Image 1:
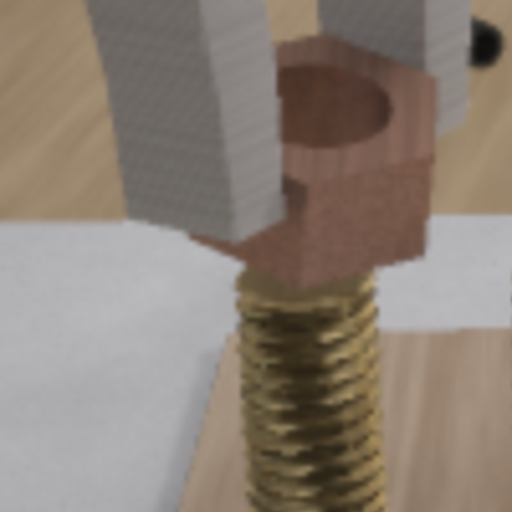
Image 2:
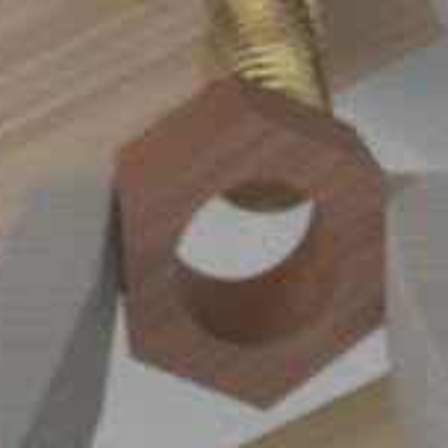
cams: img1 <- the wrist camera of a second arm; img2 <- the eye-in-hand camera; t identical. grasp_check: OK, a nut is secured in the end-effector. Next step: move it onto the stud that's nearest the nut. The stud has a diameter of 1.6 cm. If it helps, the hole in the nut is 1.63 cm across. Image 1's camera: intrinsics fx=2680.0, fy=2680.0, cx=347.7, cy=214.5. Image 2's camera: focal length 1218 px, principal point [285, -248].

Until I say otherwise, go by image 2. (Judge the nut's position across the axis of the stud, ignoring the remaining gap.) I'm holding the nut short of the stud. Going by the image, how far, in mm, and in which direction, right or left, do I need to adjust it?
3.4 mm, right
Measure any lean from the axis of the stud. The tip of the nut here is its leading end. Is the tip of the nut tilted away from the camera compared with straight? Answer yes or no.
yes
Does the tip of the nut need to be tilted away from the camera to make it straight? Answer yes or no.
no
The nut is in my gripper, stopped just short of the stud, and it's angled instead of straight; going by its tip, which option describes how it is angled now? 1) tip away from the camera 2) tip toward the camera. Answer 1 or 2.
1
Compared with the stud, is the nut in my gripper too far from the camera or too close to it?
It's too far from the camera.
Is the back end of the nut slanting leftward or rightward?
It slants rightward.
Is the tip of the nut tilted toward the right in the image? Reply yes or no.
no
